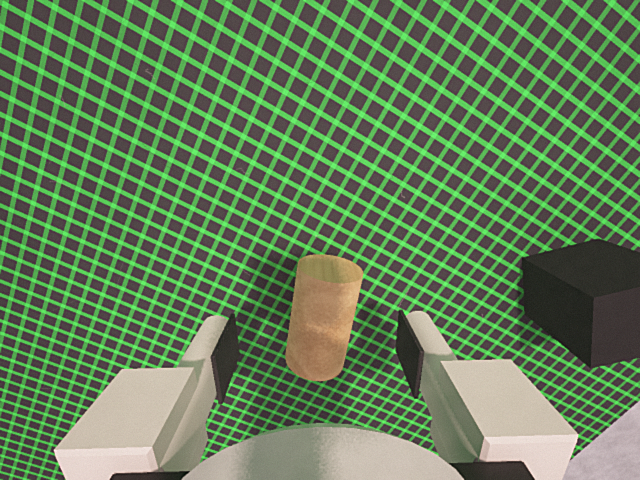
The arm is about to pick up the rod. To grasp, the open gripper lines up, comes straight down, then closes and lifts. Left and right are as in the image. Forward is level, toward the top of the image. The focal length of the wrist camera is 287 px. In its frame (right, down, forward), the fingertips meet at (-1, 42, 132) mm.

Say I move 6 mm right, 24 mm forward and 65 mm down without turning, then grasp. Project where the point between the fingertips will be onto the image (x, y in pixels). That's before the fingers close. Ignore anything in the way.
(326, 237)

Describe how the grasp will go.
The fingers miss it, and close on air.

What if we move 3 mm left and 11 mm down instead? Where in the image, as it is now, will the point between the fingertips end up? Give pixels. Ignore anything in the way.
(311, 318)

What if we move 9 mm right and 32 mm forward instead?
(338, 268)

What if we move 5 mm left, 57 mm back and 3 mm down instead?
(308, 419)

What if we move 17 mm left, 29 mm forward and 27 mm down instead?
(282, 252)
